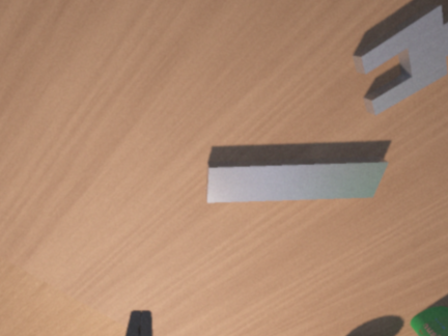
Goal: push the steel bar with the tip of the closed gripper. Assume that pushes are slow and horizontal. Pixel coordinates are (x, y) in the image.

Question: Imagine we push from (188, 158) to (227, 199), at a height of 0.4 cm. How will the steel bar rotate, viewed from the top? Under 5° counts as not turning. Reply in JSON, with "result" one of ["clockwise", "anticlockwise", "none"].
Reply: {"result": "anticlockwise"}
